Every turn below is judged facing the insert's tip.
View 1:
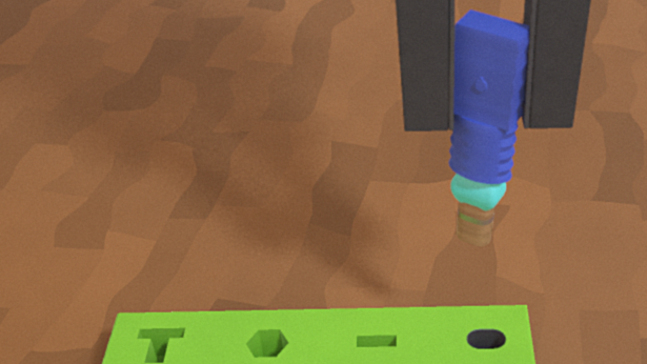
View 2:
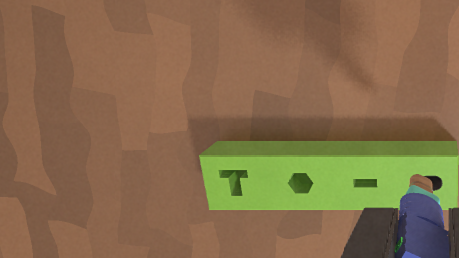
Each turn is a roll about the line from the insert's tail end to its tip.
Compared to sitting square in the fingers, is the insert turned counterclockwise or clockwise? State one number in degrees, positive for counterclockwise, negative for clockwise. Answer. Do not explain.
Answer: 29
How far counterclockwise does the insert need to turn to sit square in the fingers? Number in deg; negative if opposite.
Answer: -29
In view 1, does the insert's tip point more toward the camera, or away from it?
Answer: Away
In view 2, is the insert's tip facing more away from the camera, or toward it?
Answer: Away
